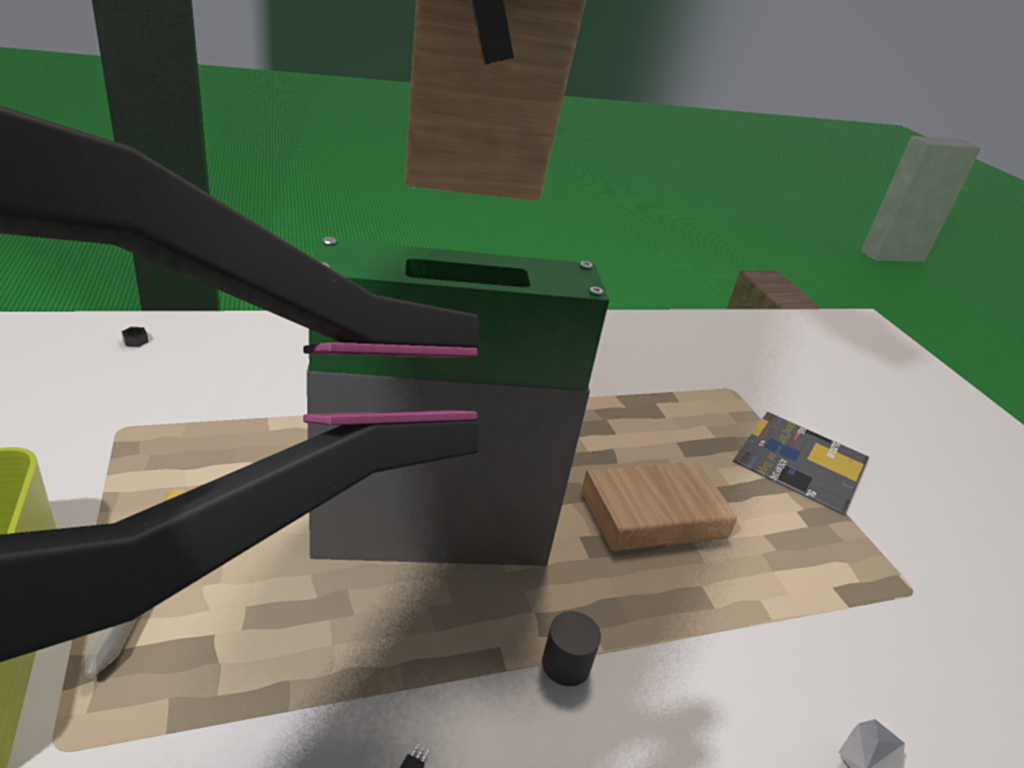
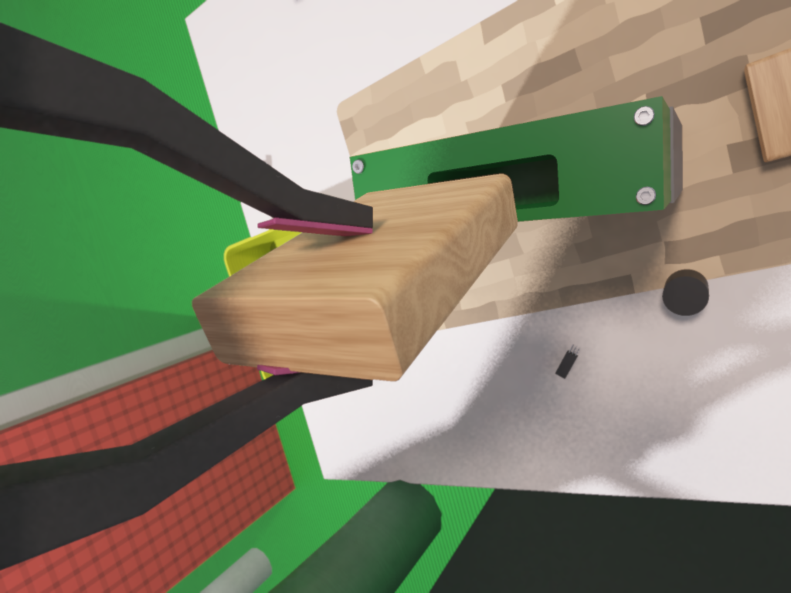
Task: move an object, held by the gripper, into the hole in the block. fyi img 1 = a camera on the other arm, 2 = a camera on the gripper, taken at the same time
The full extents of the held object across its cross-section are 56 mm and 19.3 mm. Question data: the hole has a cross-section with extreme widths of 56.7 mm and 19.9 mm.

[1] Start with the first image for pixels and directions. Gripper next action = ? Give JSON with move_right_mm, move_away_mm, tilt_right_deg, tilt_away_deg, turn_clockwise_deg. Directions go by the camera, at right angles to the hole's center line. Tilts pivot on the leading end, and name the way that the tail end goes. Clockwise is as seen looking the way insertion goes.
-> {"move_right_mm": 2.3, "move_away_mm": 5.7, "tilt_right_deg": -2, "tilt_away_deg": 15, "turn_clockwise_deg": 0}
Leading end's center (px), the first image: (473, 180)
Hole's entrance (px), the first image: (468, 272)
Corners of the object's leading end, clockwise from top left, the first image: (406, 159), (537, 175), (541, 201), (404, 186)
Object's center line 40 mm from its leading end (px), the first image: (486, 89)
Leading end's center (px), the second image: (435, 210)
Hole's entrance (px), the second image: (488, 188)
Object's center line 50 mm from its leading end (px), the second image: (360, 273)
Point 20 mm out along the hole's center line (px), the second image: (470, 190)
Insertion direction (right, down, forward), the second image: [0.52, -0.23, 0.82]
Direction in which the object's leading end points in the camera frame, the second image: [0.47, -0.47, 0.75]
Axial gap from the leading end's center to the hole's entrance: 44.9 mm
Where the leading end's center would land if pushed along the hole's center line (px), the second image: (483, 202)
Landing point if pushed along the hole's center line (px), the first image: (462, 277)

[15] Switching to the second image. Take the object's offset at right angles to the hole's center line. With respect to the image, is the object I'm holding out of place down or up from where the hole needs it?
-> down
